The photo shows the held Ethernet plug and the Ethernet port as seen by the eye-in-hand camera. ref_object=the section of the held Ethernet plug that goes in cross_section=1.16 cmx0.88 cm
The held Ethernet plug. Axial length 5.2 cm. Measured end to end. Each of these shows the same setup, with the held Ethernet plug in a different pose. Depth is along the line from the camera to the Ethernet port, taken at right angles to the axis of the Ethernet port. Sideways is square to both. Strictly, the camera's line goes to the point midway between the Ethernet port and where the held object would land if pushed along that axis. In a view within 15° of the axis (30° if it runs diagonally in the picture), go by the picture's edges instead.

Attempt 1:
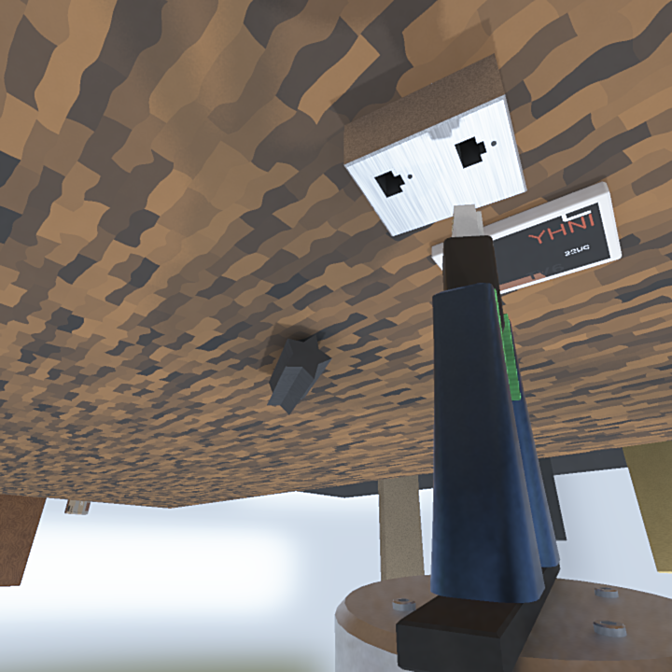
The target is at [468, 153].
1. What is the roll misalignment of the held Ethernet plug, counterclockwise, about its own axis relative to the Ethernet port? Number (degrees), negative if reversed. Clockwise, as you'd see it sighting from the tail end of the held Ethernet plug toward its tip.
-20
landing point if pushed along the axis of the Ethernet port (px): [453, 158]

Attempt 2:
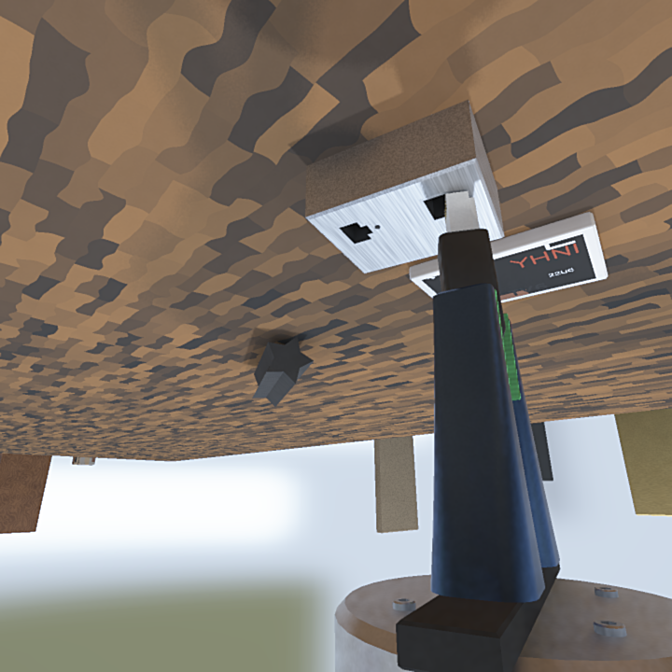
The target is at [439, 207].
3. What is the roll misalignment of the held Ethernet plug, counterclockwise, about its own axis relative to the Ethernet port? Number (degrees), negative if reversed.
-18
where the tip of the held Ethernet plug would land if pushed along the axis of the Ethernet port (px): [455, 201]

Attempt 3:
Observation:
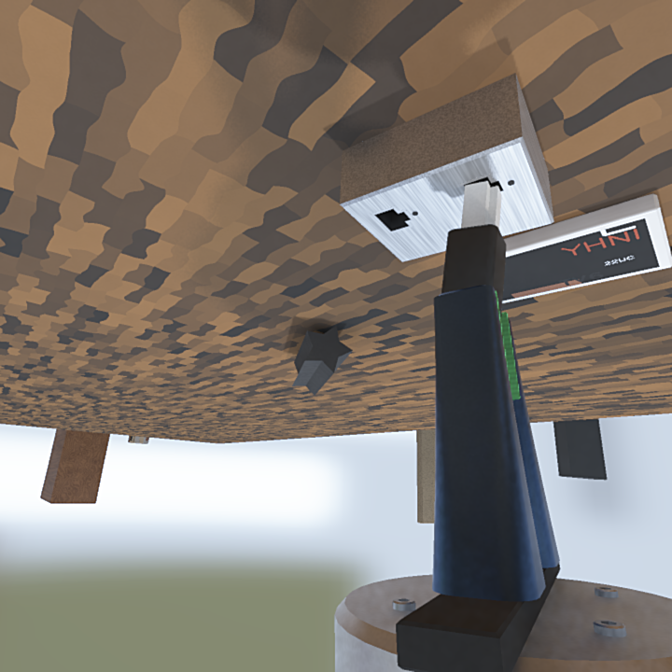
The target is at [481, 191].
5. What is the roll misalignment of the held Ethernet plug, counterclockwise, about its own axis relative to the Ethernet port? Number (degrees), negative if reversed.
-3
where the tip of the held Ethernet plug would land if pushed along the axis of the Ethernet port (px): [481, 191]

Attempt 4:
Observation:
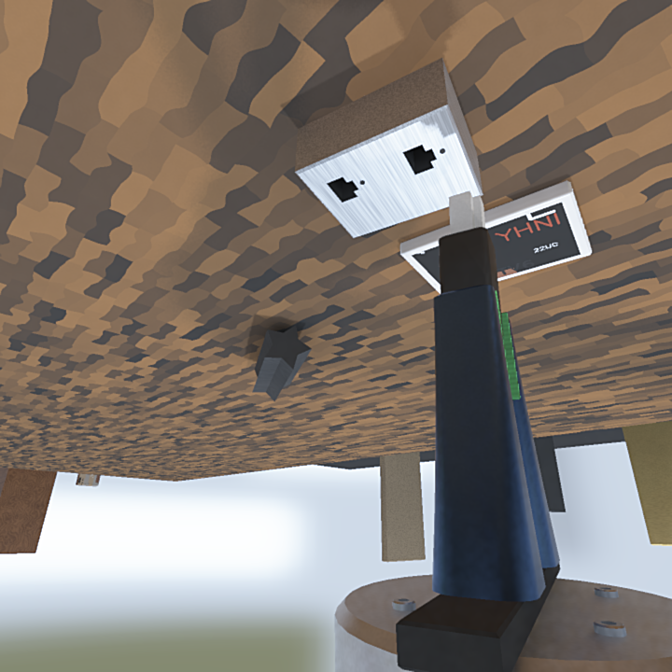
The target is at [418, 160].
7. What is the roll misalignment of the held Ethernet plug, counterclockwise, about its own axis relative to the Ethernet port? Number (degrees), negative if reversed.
-1
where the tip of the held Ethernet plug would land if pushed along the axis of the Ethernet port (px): [457, 149]

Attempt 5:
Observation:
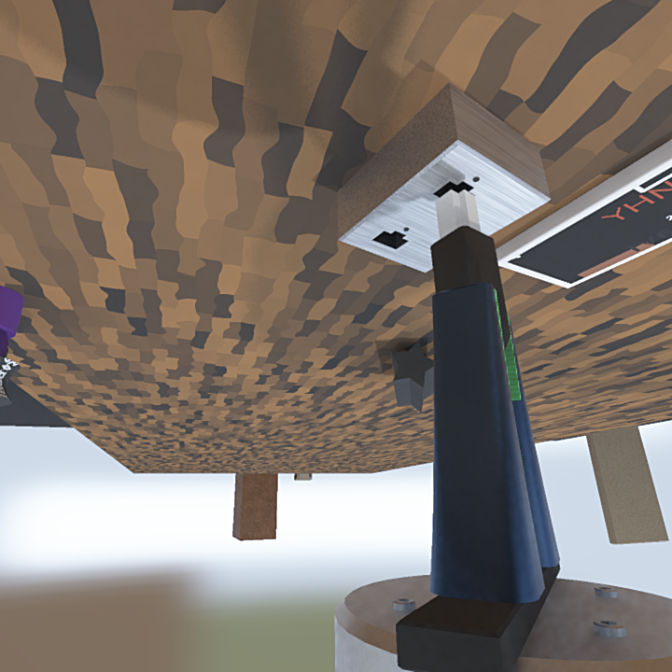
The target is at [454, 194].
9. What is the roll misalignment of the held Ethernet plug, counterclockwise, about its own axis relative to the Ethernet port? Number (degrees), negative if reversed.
0
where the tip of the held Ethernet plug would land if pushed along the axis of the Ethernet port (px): [454, 194]

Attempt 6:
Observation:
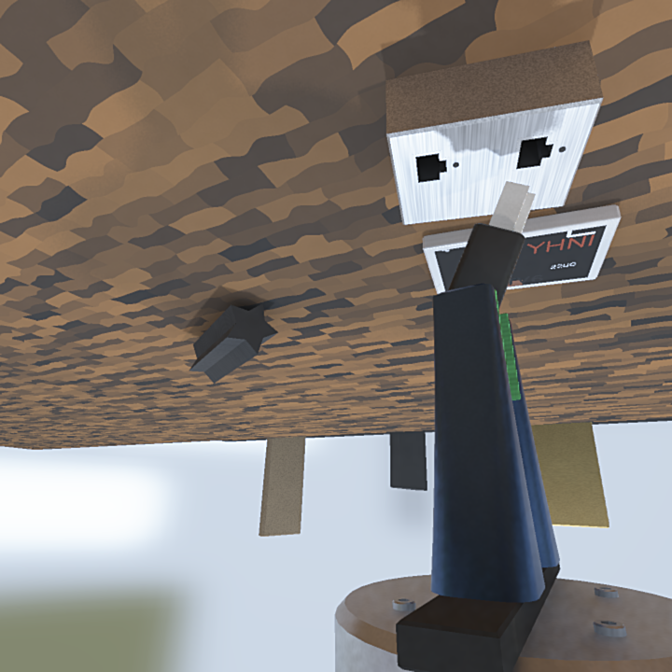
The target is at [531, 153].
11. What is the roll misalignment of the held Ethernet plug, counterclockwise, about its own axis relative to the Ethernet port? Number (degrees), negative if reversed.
-1
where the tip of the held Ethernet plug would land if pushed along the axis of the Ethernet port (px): [510, 157]

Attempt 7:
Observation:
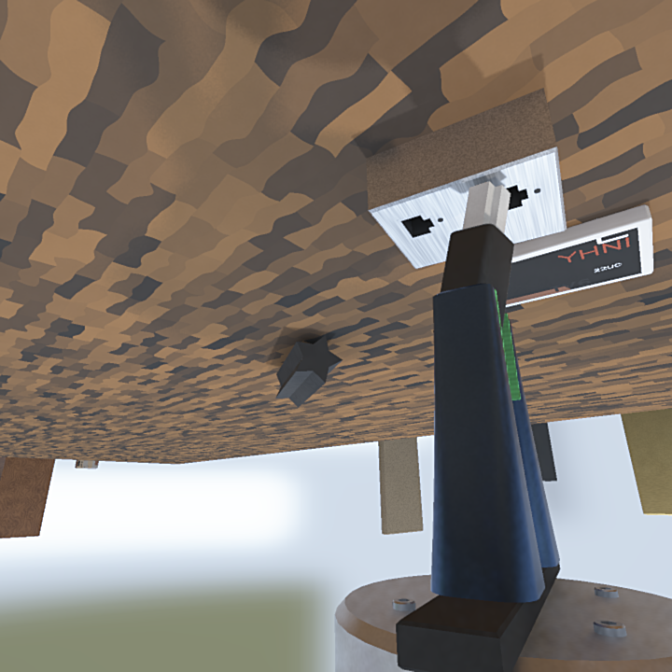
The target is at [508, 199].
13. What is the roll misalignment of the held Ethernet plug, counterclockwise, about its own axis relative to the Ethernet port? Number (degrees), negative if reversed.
18
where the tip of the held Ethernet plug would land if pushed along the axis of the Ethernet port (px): [488, 186]

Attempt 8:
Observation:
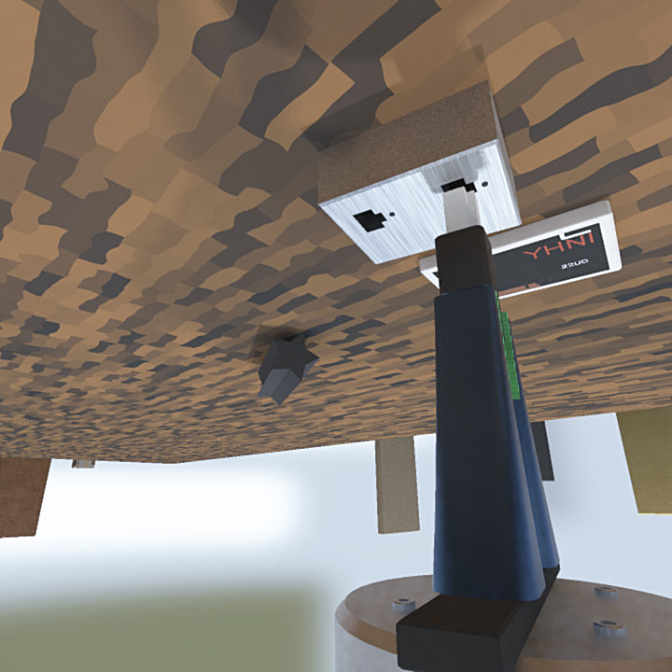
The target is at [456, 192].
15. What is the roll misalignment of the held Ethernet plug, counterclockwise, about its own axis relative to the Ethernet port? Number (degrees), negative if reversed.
0
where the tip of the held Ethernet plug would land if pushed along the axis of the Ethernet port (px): [456, 192]
